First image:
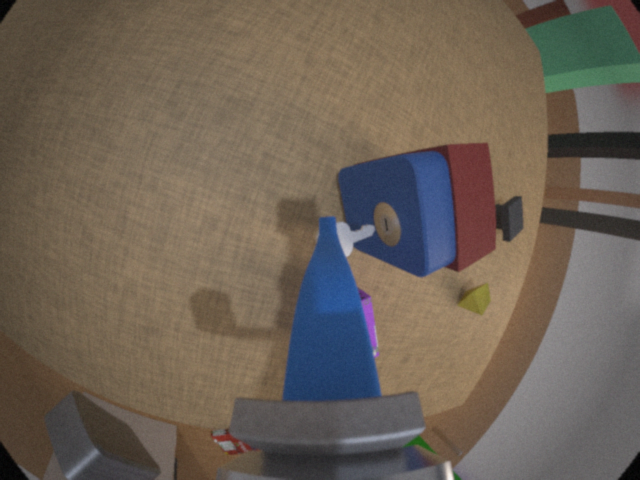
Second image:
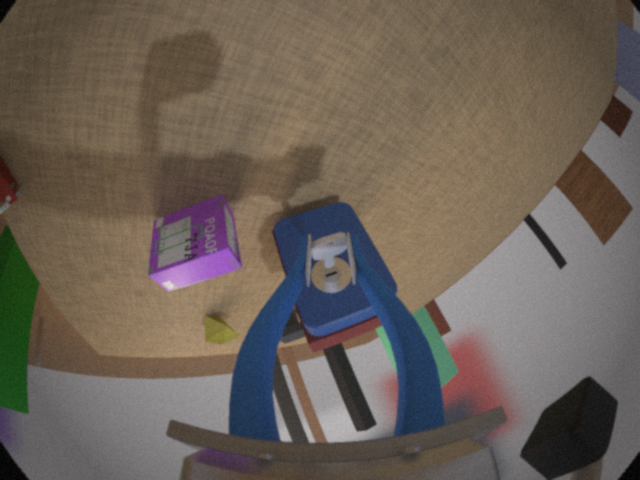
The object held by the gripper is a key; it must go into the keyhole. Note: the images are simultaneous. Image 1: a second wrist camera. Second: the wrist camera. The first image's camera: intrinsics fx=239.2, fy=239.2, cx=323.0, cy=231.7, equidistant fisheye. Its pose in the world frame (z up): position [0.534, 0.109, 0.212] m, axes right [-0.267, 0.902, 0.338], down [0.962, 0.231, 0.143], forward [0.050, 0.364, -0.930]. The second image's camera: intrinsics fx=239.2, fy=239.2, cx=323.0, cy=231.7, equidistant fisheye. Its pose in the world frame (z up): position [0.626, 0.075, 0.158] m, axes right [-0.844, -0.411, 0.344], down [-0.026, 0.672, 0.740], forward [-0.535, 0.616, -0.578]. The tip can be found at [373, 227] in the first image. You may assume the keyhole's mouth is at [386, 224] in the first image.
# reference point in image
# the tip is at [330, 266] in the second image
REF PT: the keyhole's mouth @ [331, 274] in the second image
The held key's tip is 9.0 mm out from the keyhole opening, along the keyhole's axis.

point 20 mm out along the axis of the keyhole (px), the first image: [360, 232]
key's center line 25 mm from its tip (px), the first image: [341, 239]
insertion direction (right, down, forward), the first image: [0.92, -0.26, 0.29]
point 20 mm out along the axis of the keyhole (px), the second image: [330, 260]
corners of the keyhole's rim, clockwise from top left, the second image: [325, 274], [336, 270], [337, 273], [326, 277]
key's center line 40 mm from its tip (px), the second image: [329, 238]
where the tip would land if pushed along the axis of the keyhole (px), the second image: [330, 271]
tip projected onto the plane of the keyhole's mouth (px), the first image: [384, 224]

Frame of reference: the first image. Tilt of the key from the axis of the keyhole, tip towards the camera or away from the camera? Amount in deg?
away, 5.0°

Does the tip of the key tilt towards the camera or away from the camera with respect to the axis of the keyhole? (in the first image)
away

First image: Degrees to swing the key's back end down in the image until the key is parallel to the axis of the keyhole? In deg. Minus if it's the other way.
-3.2

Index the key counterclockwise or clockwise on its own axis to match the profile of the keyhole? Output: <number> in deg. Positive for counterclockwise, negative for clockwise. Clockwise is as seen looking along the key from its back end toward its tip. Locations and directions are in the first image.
1.8

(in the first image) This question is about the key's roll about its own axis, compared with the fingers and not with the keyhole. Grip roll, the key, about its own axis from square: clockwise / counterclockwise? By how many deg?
counterclockwise, 16.9°

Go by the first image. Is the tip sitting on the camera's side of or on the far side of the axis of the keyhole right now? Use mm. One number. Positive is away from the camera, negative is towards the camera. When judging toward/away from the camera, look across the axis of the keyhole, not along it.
1.9

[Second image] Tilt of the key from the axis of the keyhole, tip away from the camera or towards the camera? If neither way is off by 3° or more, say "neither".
away
